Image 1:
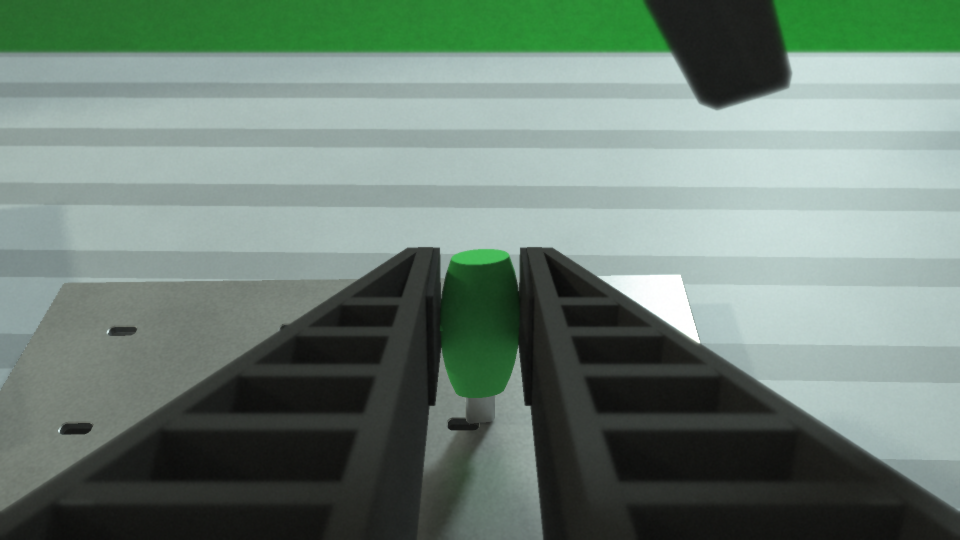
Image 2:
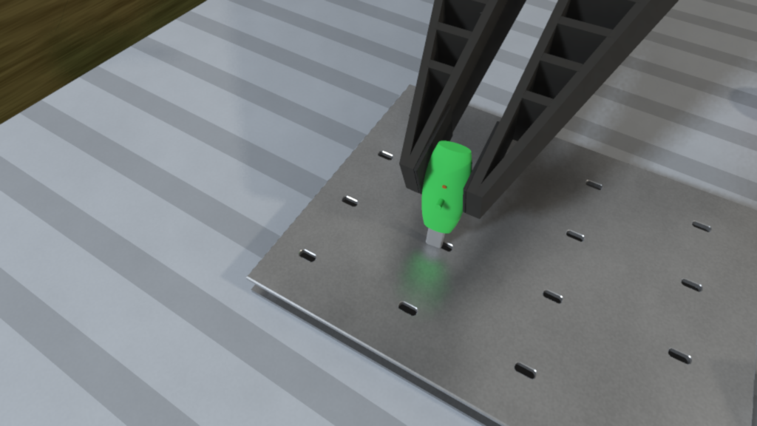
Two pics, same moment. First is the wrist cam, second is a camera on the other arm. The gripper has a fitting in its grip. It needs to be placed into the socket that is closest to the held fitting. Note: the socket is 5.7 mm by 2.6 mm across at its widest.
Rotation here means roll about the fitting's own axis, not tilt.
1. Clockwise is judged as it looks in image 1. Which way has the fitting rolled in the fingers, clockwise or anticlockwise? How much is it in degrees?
anticlockwise, 5.9°

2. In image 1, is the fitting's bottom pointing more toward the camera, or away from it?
away
